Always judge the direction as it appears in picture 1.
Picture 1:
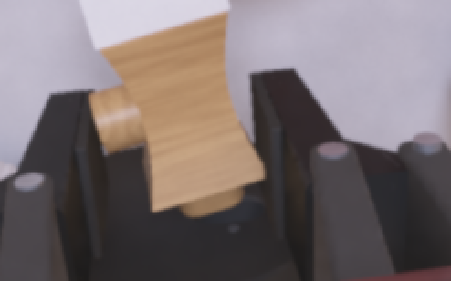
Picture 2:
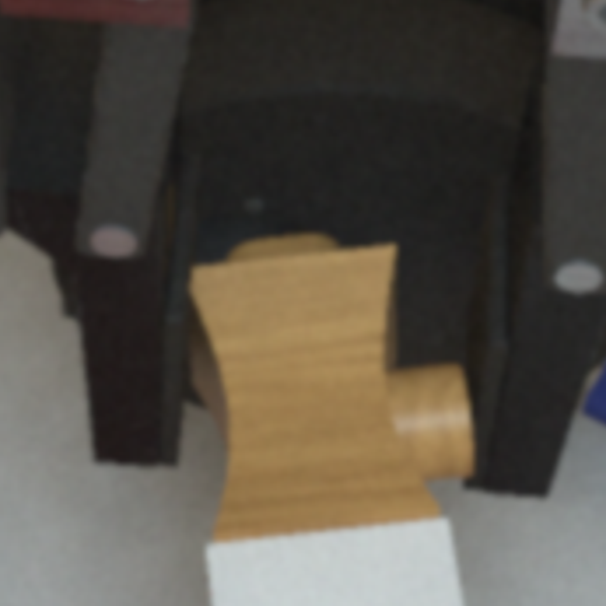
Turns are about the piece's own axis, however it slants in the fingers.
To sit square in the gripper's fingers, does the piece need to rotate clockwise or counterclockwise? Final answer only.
clockwise

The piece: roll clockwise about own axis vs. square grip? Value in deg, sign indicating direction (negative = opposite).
-4
